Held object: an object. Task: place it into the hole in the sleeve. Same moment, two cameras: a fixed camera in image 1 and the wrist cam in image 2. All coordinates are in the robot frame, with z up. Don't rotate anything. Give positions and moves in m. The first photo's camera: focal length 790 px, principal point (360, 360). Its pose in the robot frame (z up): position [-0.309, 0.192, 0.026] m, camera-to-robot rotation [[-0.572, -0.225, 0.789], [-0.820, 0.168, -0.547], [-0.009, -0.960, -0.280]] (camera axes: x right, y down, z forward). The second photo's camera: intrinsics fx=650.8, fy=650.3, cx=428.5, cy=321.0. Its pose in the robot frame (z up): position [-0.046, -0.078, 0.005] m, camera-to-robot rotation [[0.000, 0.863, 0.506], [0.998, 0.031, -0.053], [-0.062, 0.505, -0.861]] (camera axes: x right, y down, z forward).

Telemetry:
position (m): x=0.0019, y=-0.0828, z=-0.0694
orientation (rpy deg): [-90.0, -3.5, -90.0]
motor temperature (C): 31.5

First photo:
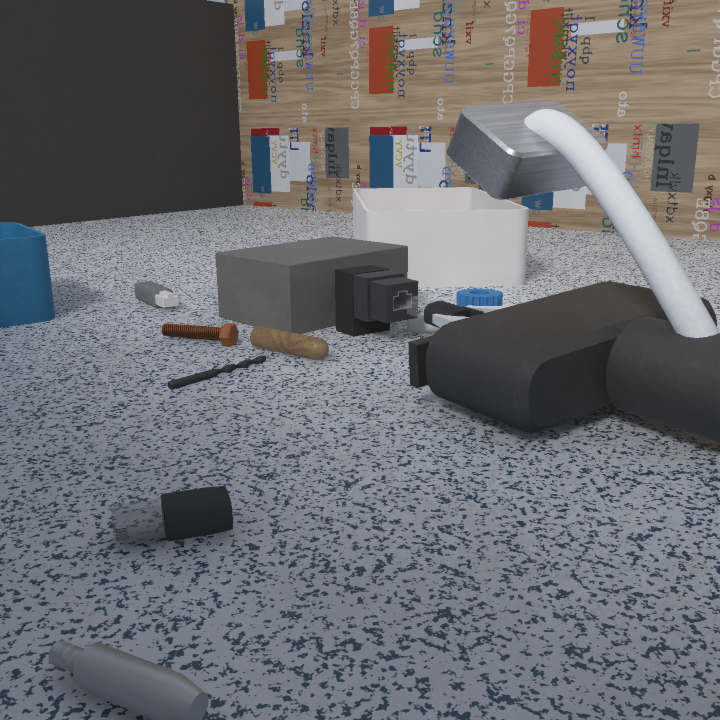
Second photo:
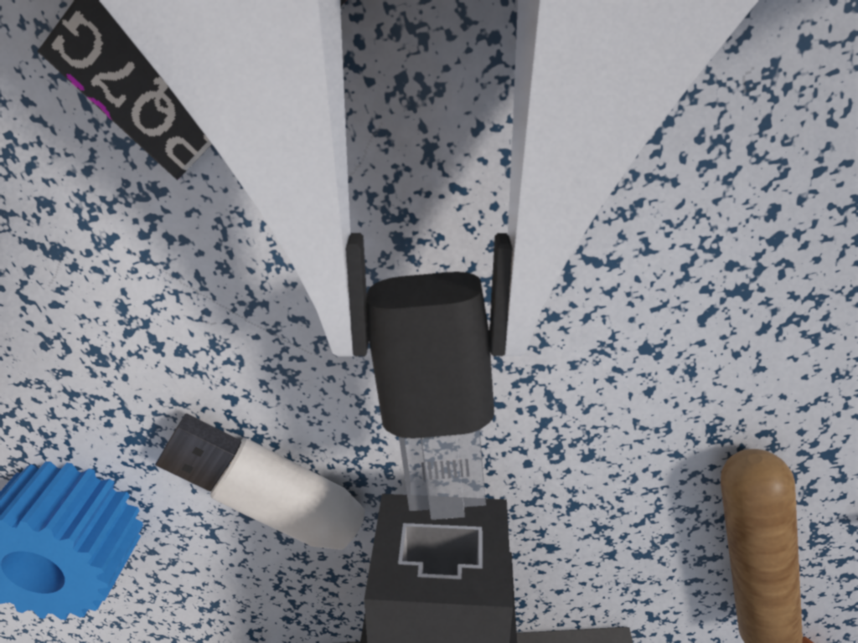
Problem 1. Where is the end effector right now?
x=0.0019, y=-0.0828, z=-0.0694

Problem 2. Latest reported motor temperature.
31.5 C
